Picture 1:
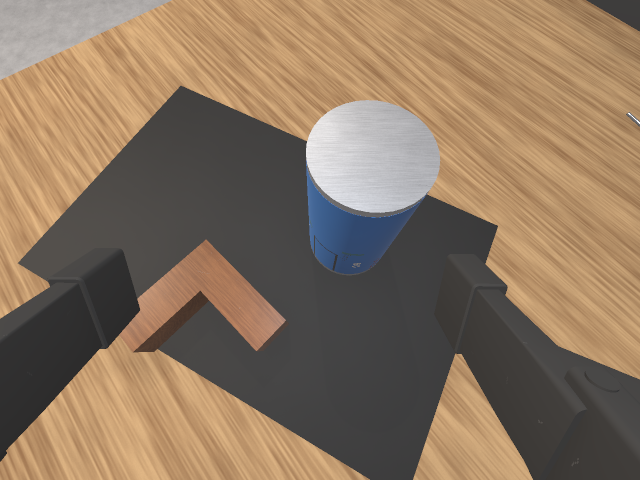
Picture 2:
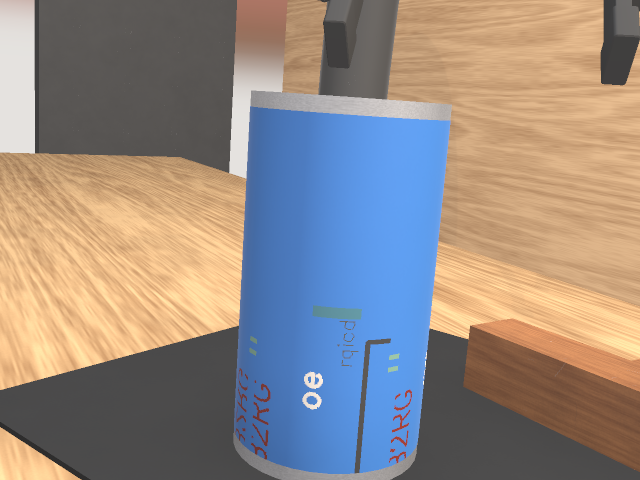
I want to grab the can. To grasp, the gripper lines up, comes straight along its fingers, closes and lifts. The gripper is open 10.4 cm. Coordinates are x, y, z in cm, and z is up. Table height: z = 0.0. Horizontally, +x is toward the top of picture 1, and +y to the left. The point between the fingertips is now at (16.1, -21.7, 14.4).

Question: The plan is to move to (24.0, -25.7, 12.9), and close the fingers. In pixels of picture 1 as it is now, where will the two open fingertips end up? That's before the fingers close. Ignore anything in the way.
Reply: (271, 125) and (487, 130)

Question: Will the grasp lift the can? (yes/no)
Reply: yes

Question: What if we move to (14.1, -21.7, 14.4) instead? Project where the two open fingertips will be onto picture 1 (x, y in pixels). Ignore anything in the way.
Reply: (121, 343) and (450, 347)

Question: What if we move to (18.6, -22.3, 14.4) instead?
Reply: (165, 213) and (446, 218)

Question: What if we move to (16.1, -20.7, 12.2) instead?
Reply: (141, 292) and (395, 296)

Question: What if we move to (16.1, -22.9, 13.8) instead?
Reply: (178, 284) and (468, 289)

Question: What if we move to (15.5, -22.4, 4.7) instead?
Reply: (230, 323) and (393, 325)

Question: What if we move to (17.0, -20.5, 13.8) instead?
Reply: (114, 260) and (399, 265)

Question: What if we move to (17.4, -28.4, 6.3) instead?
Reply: (324, 288) and (492, 291)

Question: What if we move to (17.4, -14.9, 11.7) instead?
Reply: (18, 263) and (257, 267)
